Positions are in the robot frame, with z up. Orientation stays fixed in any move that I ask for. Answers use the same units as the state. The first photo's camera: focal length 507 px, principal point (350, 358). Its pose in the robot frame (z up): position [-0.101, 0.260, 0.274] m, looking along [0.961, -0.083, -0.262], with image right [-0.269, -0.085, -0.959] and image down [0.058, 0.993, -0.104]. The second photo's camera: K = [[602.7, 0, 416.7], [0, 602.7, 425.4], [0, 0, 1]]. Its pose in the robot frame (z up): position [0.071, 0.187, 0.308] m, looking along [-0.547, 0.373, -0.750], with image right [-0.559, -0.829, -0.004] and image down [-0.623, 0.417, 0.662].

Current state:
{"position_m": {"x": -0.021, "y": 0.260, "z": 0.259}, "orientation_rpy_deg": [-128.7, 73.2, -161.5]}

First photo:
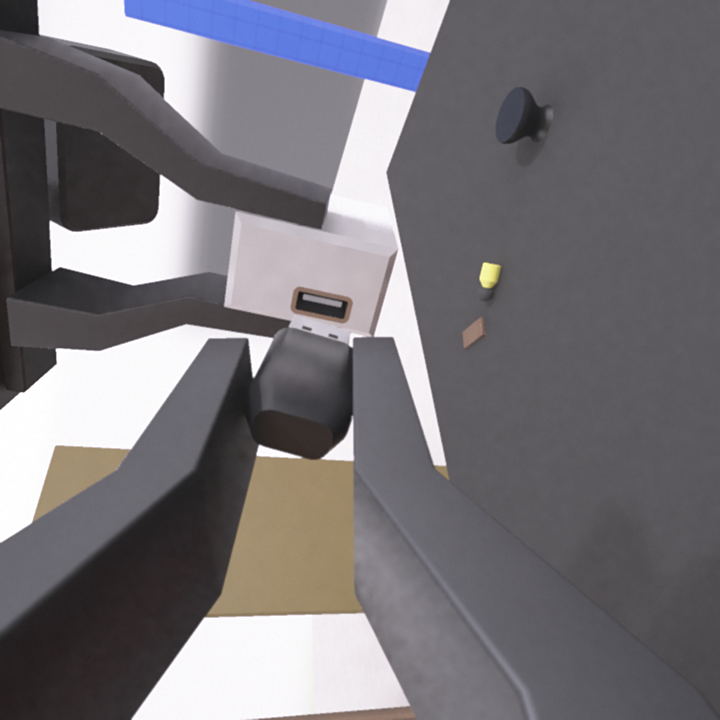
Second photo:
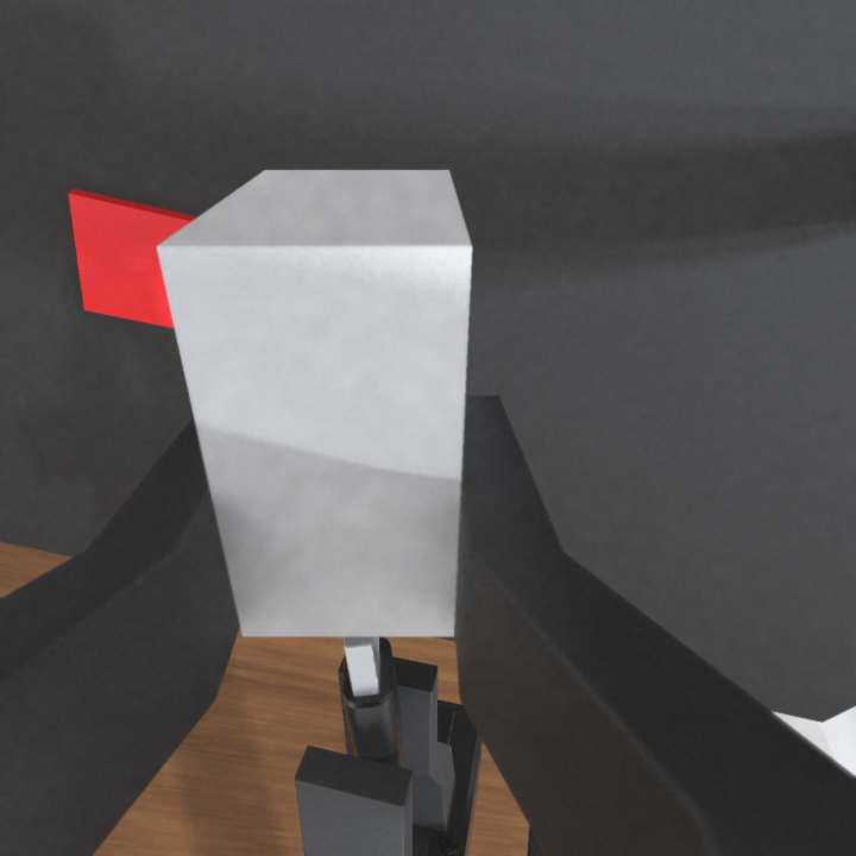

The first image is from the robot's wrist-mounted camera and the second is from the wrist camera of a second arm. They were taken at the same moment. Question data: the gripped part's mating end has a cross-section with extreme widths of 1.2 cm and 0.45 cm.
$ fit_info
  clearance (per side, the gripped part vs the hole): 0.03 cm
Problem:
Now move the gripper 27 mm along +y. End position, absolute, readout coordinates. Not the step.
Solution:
{"x": -0.021, "y": 0.287, "z": 0.259}
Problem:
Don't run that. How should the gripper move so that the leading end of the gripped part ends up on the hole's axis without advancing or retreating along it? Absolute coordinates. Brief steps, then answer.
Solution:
Now at {"x": -0.021, "y": 0.260, "z": 0.259}
Move by {"x": 0.002, "y": 0.003, "z": 0.000}
x: -0.021 + 0.002 = -0.019
y: 0.260 + 0.003 = 0.263
z: 0.259 + 0.000 = 0.259
Final answer: {"x": -0.019, "y": 0.263, "z": 0.259}
